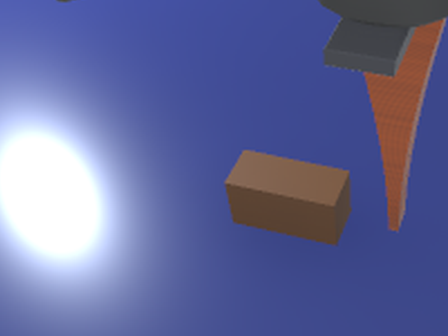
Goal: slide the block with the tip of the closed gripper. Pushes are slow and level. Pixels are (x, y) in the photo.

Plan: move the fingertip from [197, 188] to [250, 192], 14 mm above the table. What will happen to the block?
It slides along with almost no turn.
